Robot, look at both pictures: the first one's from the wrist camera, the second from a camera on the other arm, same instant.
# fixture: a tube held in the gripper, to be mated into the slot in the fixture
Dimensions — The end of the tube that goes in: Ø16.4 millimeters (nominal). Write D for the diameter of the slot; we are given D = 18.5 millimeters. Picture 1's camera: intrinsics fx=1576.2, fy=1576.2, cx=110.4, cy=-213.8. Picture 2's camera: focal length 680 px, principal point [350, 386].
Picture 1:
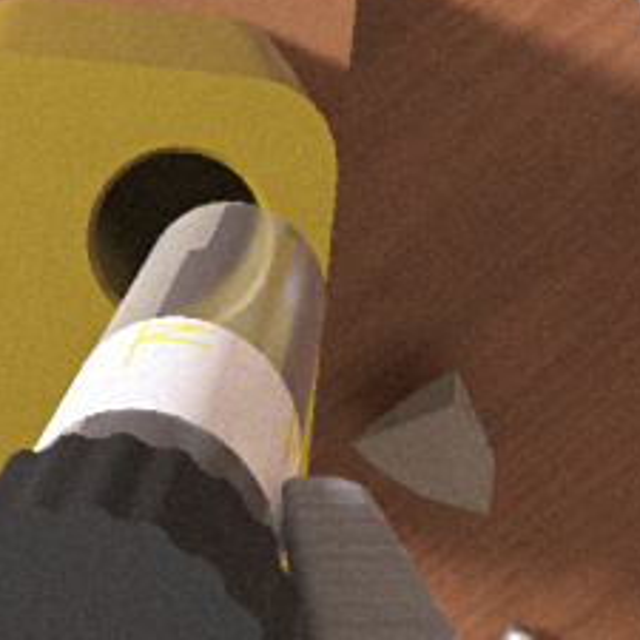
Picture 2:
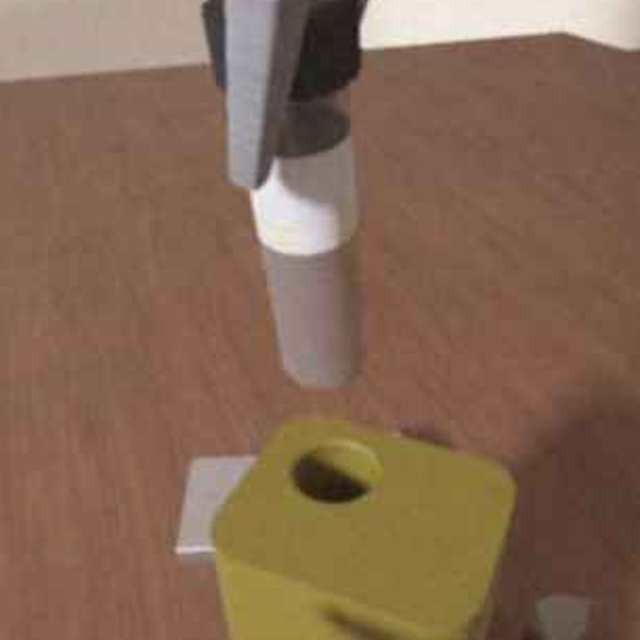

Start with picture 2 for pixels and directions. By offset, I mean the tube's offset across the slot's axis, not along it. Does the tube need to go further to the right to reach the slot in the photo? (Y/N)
Y

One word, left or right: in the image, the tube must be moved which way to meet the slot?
right

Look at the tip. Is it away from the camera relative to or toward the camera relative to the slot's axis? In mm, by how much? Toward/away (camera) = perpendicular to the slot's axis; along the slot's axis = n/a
5 mm away

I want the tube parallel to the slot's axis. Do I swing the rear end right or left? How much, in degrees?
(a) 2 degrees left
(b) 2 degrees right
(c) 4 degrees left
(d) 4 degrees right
d

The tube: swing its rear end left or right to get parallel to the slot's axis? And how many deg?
4 degrees right

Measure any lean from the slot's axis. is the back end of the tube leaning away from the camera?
no

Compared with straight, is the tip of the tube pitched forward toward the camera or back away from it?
The tip is pitched back away from the camera.
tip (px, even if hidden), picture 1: [235, 289]
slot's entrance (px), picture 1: [180, 239]
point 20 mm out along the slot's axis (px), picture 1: [189, 298]
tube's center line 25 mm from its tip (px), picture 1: [198, 392]
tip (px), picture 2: [325, 361]
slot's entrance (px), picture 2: [335, 470]
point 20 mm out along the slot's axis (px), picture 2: [333, 399]
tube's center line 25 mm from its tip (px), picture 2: [312, 263]
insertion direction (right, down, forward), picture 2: [0.01, 0.79, 0.61]
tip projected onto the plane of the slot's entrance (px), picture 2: [328, 456]
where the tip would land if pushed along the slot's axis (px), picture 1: [216, 212]
